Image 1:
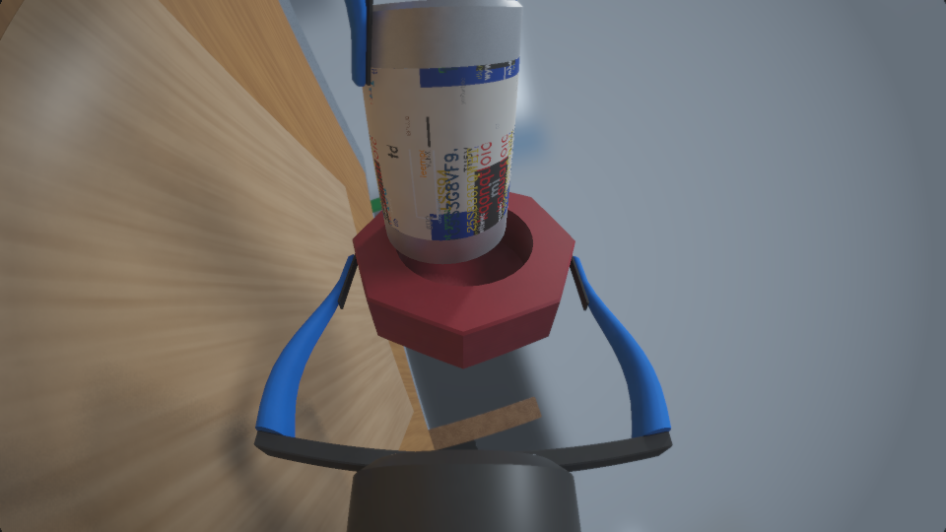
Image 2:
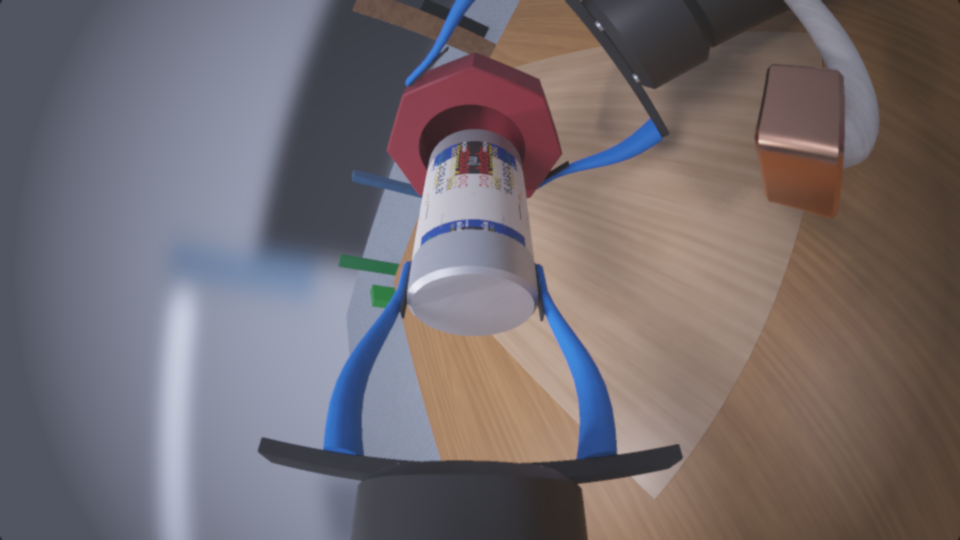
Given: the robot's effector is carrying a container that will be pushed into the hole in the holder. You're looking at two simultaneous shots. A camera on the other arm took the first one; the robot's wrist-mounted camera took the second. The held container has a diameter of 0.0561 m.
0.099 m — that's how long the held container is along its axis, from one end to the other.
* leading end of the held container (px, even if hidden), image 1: [446, 224]
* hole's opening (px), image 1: [464, 235]
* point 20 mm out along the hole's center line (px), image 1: [464, 199]
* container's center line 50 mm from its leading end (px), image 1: [441, 125]
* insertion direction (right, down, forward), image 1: [-0.02, 0.73, 0.69]
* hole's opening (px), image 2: [471, 151]
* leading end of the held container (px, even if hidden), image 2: [475, 166]
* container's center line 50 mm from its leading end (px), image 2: [474, 225]
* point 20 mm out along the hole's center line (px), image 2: [469, 171]
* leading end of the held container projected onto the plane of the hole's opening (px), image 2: [475, 164]
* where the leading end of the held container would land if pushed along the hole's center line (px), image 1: [446, 228]
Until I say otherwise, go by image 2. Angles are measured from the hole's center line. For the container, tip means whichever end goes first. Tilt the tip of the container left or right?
Right
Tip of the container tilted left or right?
Left
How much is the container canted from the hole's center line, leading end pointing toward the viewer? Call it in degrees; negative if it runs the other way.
-1
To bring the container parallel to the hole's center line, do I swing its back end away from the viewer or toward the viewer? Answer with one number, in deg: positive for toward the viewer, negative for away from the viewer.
-1
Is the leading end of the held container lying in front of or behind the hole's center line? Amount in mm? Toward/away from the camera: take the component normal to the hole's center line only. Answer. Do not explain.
behind, 9.8 mm
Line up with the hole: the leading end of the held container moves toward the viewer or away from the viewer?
toward
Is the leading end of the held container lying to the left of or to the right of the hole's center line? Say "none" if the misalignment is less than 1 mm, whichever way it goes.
right
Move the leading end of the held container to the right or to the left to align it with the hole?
left
